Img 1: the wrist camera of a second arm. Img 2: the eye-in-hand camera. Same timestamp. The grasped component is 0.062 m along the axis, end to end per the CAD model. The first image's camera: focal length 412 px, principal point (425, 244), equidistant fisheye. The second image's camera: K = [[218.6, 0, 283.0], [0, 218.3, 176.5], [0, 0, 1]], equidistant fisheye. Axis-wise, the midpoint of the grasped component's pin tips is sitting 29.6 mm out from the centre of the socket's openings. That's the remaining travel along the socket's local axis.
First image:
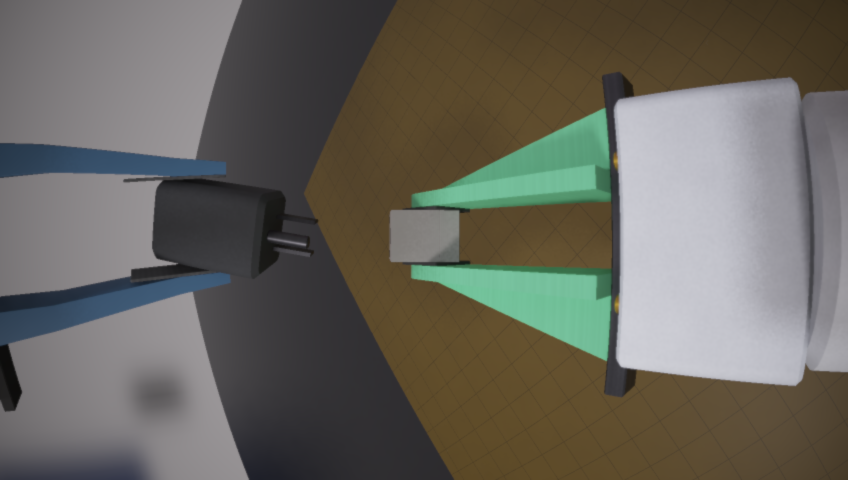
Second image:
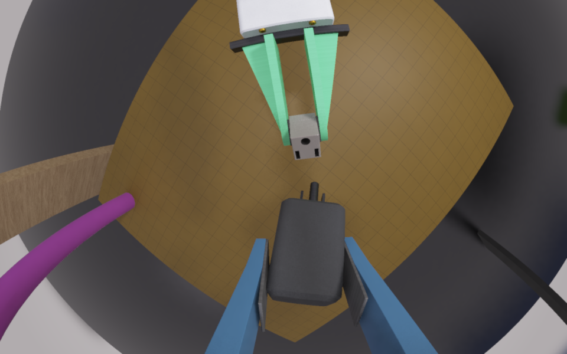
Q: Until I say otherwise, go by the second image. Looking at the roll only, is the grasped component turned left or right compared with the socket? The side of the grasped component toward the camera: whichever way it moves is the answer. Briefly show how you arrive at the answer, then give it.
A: Across its tip, its midline runs from (301, 188) to (325, 191)
Matched to the socket, that would run from (301, 189) to (325, 189)
So it's rolled about 10° right
Final answer: Right

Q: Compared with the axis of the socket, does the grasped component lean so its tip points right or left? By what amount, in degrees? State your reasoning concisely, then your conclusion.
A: Tip at (313, 189)
50 mm back along its center line: (304, 277)
If it were straight, that would be at (321, 276)
The difference has a component of 17.7 px left
At about 2.16 px/mm, that's 17.7 / 2.16 = 8.2 mm
Its rear end leans asin(8.2 / 50) = 9° that way, so its tip points right
Final answer: 9° right

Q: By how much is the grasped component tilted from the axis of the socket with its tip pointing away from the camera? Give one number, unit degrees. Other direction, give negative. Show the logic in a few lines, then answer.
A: If it were straight, the grasped component would be seen about 55° from end-on
It's seen about 55° from end-on
Its rear end leans 55 - 55 = 0°
Final answer: 0

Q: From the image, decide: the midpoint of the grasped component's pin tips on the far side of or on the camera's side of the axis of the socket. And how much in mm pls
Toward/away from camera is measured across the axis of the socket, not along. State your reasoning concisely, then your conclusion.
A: The second image: tip at (313, 189), socket at (306, 148)
The first image: tip at (312, 240), socket at (389, 236)
Let g be the gap along the axis, d the offset away from the second image's camera, and s the offset to the right in the second image
s ≈ 1.3 mm
In the second image it looks 23.9 mm out along the axis: 0.69 g + 0.72 d = 23.9
In the first image it looks 29.7 mm out along the axis: 1.0 g + 0.01 d = 29.7
Solving: g = 29.7 mm, d = 4.8 mm
Final answer: 4.8 mm to the far side

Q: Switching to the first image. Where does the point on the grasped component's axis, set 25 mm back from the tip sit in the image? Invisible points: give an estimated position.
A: (251, 229)

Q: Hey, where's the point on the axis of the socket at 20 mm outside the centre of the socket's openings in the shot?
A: (335, 236)

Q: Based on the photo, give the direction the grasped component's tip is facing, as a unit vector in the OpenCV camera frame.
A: [0.98, 0.16, 0.10]

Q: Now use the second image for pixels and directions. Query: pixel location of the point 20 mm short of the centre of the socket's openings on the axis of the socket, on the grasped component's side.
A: (309, 171)

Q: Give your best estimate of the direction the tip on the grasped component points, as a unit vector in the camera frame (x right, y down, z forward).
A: [0.15, -0.79, 0.60]

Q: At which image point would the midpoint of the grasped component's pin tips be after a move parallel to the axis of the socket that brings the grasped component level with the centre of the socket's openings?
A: (309, 153)

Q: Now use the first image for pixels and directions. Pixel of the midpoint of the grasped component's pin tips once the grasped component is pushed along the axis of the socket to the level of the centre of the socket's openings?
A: (389, 240)
